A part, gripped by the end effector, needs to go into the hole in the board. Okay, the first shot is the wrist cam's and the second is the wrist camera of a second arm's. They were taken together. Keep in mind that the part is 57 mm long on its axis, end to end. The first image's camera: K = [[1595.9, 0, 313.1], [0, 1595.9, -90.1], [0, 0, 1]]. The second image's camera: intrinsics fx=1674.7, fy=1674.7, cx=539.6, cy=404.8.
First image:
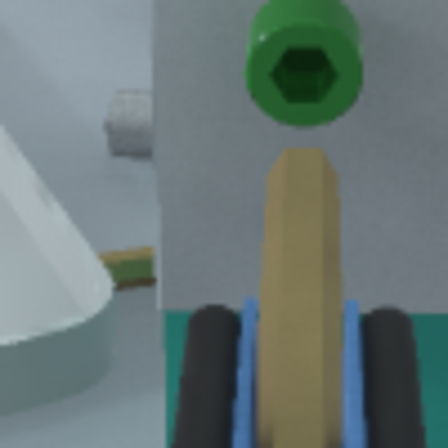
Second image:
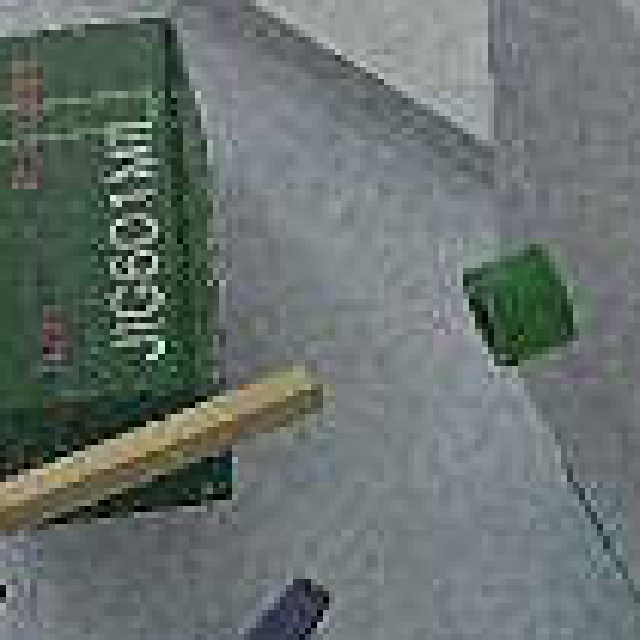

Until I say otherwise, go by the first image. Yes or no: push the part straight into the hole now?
Yes. It's lined up and straight, so slide it straight in.

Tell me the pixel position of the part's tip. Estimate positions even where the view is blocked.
[302, 173]

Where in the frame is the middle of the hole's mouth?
[304, 75]

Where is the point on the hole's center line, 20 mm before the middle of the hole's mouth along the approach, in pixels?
[303, 159]

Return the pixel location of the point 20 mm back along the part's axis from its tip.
[301, 283]

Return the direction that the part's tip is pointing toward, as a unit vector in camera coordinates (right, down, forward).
[0.00, -0.33, 0.94]

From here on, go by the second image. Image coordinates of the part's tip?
[315, 386]

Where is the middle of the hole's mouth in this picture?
[484, 320]

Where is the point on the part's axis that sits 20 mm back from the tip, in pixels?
[162, 447]

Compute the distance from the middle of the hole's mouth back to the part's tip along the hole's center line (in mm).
22.9 mm

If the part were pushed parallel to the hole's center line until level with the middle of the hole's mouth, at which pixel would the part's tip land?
[484, 320]

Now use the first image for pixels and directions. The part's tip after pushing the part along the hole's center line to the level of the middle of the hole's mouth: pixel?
[304, 75]

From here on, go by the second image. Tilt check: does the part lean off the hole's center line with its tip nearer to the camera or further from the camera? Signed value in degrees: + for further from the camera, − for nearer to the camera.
0
